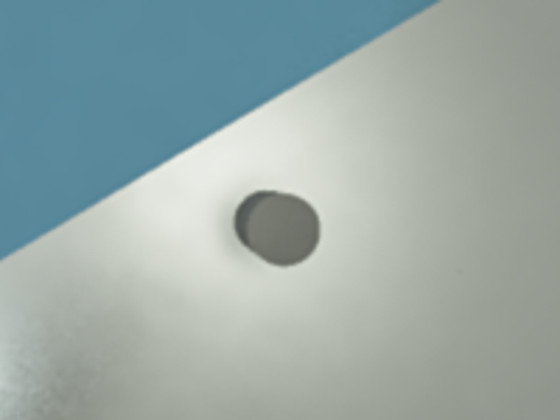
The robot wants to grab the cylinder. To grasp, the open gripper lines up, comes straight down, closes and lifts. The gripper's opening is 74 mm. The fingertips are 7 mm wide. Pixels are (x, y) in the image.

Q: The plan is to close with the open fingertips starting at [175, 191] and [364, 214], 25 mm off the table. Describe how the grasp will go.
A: It's held firmly, and lifts cleanly.
